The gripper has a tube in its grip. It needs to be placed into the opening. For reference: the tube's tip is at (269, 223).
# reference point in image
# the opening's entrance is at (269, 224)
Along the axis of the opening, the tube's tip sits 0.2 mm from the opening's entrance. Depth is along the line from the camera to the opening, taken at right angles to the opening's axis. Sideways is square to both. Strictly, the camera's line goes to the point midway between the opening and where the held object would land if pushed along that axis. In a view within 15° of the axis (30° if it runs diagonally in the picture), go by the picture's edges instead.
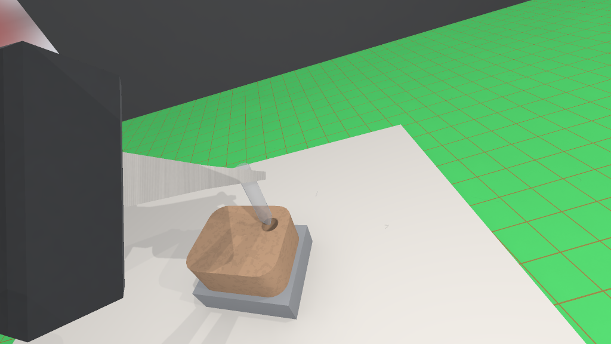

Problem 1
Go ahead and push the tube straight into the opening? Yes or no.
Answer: Yes. It's lined up and straight, so guide it straight in.
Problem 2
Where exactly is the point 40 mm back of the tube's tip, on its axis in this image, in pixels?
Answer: (246, 178)
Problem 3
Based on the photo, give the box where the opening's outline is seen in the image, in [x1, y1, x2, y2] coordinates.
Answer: [261, 217, 277, 231]
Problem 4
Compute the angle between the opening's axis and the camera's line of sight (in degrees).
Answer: 43°
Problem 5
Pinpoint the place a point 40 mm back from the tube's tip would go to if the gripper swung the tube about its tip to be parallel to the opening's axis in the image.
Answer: (246, 178)
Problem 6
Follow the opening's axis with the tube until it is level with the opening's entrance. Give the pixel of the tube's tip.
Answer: (269, 224)
